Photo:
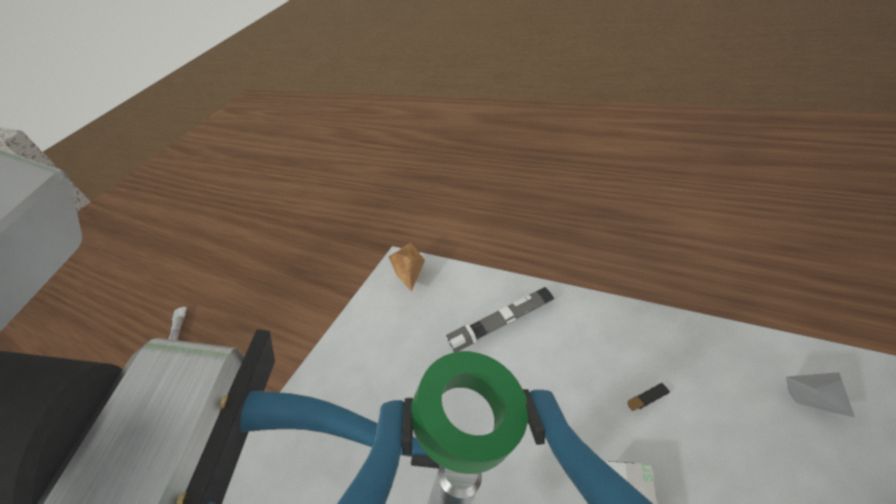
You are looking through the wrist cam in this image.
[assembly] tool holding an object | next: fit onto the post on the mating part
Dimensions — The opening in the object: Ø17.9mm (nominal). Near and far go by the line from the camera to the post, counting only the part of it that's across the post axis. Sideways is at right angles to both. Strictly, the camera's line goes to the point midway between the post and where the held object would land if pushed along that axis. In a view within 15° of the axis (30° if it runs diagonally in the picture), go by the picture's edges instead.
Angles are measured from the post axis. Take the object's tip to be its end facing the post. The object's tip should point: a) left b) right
b

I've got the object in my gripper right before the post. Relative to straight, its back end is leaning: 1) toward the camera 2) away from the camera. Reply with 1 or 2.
1

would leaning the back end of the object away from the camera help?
yes

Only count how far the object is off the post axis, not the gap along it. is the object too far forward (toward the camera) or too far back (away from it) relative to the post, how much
too far forward, 3 mm

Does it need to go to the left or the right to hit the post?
right

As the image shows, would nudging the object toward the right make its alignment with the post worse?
No
